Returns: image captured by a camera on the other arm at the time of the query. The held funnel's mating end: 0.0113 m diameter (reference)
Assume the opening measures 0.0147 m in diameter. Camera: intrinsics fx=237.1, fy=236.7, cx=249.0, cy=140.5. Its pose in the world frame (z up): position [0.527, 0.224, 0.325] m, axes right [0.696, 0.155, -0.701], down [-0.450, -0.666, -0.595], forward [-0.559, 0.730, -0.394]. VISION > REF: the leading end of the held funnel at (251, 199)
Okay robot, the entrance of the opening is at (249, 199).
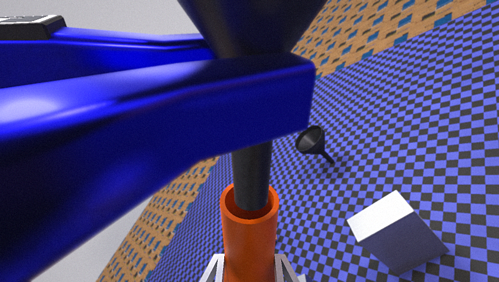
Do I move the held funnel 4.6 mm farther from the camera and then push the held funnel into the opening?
No. Tilt the held funnel's tail end 7° closer to the camera, pivoting on its tip. Then make that move, and slide it straight in.
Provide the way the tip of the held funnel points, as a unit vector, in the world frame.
[-0.65, -0.28, -0.71]
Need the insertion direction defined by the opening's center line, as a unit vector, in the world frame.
[-0.68, -0.16, -0.71]
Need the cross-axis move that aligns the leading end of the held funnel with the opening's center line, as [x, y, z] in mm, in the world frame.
[-1.3, 4.4, 0.3]
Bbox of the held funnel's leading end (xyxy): [234, 188, 267, 210]
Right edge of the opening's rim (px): (274, 199)
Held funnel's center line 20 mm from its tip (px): (251, 131)
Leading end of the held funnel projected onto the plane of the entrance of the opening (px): (251, 211)
